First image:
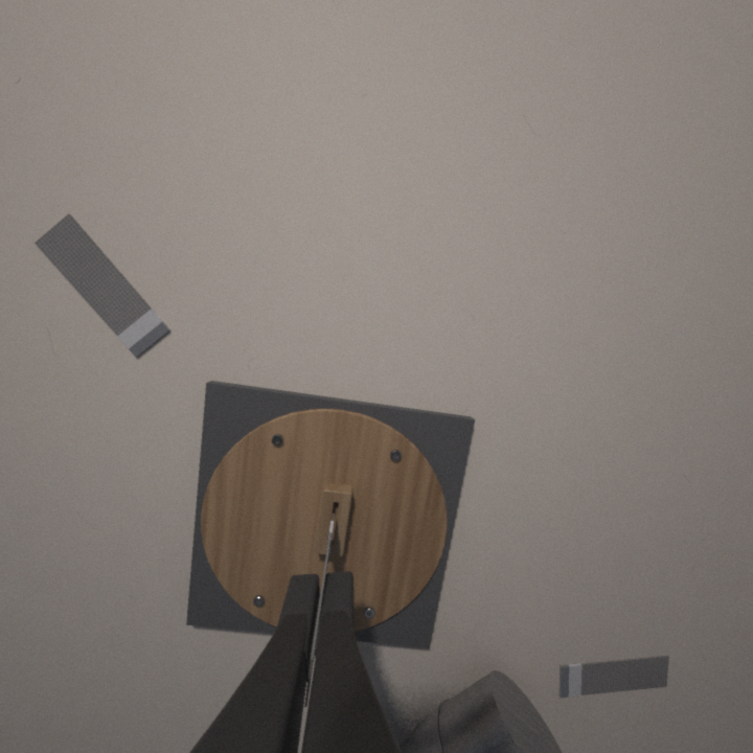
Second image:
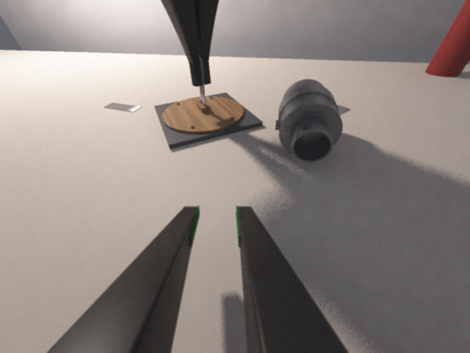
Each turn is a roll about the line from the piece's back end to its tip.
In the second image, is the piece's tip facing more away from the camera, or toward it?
Away
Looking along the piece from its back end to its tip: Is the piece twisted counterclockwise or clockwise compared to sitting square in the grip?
Clockwise
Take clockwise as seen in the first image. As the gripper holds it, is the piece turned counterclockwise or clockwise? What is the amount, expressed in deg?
9.7° clockwise
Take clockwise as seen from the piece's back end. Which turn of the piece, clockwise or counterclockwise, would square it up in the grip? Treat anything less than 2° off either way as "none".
Counterclockwise
